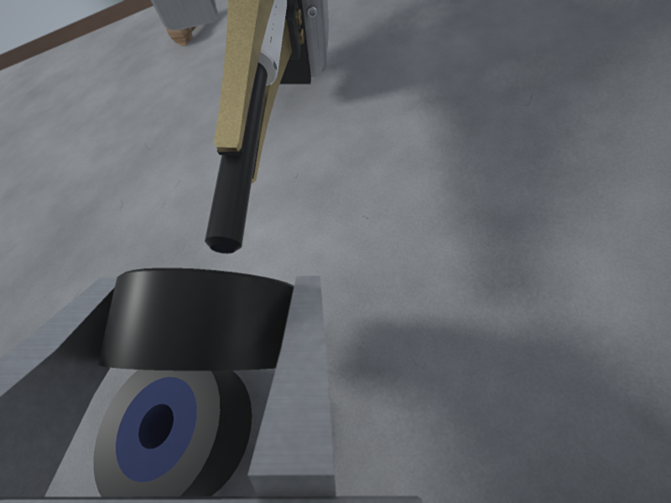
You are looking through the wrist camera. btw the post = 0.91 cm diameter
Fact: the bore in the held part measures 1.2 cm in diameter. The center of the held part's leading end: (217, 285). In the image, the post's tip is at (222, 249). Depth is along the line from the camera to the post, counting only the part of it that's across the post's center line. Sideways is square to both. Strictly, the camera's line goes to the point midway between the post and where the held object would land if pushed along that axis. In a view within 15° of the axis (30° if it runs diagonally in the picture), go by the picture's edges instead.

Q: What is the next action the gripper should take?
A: Swing the held part's rear end 2° left and 6° closer to the camera, pivoting on its leading end. Move the held part 4.7 mm closer to the camera. Then guide it straight on.
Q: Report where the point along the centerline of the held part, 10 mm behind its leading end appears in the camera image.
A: (211, 325)
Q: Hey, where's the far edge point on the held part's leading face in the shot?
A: (214, 295)
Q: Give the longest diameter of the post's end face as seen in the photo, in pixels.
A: 25
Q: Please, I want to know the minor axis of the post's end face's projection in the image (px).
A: 8
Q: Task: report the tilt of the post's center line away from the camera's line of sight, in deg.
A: 69
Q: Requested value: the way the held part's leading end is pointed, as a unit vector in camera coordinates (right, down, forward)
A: [0.03, -0.96, 0.27]
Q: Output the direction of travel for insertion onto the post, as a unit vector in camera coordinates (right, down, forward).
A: [0.02, -0.93, 0.37]
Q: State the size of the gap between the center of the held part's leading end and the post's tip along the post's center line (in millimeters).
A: 8.4
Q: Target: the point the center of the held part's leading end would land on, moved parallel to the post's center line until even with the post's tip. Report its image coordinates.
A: (222, 255)
